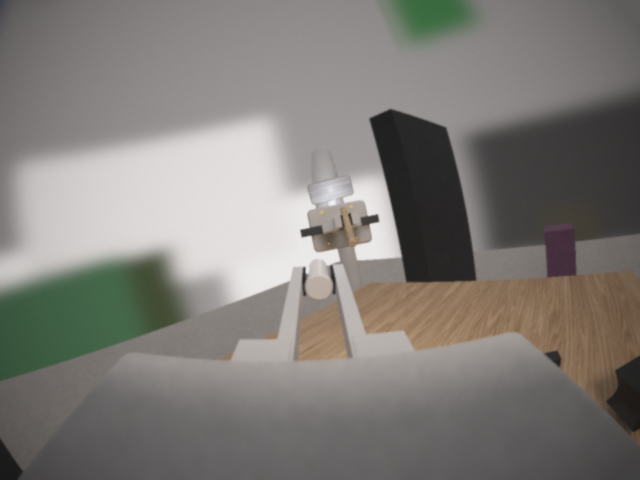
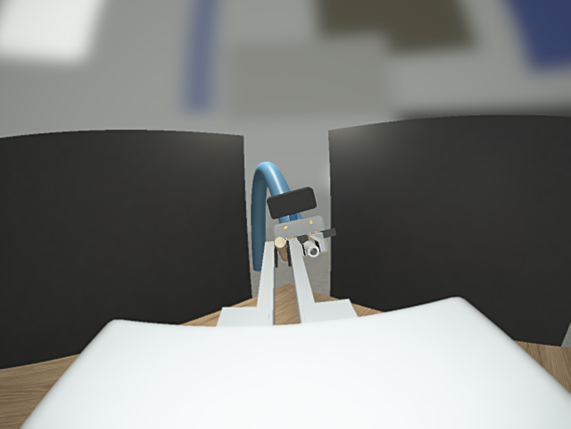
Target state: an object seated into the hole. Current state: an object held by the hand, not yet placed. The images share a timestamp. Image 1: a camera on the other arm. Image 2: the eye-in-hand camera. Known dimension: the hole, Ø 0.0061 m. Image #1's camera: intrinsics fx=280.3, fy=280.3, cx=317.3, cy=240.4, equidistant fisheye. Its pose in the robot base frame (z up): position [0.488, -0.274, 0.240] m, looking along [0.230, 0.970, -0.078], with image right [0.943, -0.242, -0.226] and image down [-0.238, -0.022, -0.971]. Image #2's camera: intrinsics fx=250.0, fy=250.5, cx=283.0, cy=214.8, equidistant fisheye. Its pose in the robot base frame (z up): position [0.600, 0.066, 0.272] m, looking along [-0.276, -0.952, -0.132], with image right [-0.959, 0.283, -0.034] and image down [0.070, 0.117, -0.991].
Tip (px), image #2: (285, 258)
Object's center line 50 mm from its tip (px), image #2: (281, 245)
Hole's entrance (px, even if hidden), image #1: (317, 267)
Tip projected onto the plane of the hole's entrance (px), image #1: (360, 256)
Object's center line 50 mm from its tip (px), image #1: (344, 213)
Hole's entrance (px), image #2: (313, 251)
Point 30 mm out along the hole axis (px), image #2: (319, 257)
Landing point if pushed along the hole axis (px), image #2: (284, 252)
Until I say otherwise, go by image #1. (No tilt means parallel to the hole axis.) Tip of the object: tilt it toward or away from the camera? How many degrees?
Toward, 16.5°
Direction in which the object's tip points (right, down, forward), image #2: [0.05, 0.30, 0.95]
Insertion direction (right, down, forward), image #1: [0.02, 0.22, -0.98]
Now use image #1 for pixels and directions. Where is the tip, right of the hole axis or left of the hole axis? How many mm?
Right, 24.5 mm
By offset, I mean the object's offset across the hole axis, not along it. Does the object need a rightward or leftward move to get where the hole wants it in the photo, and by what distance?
Leftward, 24.5 mm
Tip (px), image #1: (352, 244)
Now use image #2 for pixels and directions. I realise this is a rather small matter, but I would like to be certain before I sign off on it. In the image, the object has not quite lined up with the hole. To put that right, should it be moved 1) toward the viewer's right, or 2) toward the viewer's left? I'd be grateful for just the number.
1
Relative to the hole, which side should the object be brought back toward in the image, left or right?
Right
